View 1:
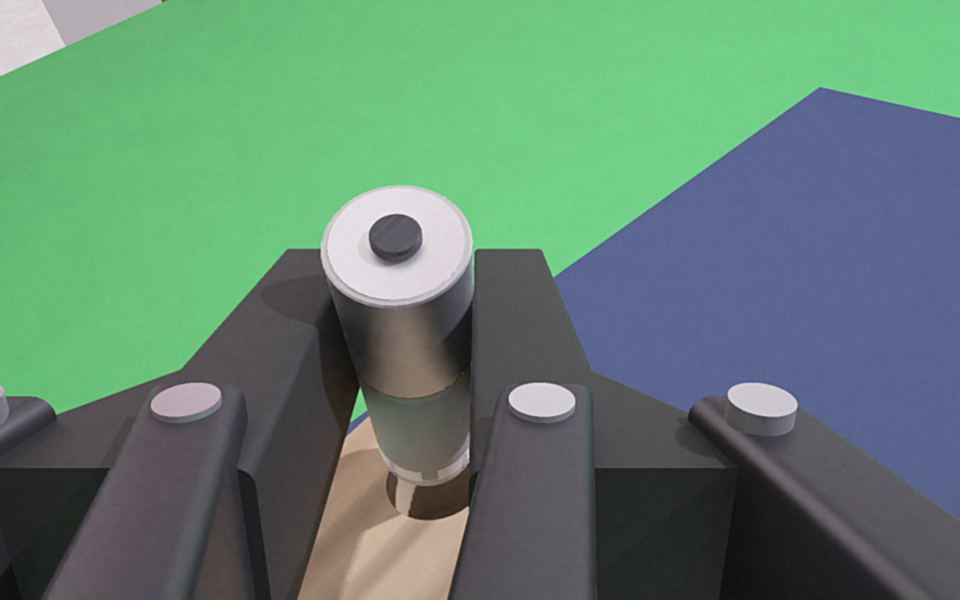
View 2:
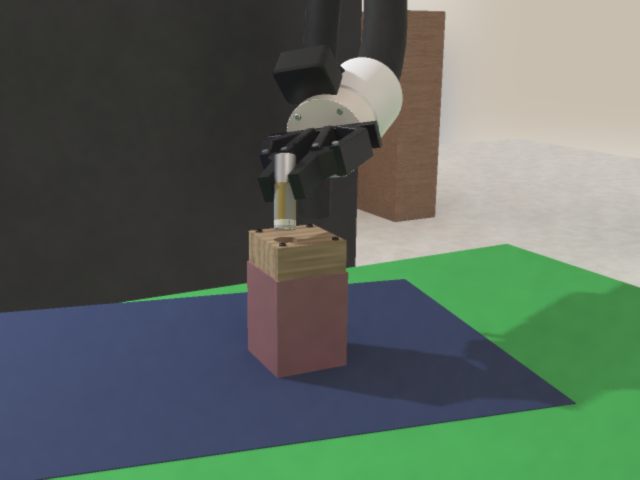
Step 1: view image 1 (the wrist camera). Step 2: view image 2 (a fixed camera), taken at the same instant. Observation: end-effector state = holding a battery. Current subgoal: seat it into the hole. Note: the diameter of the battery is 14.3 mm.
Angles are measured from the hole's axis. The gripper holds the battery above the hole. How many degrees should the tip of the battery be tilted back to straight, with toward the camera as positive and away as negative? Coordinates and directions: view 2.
-22°
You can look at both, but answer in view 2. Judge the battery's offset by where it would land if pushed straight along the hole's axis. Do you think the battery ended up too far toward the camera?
Yes
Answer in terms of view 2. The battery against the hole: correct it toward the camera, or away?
away
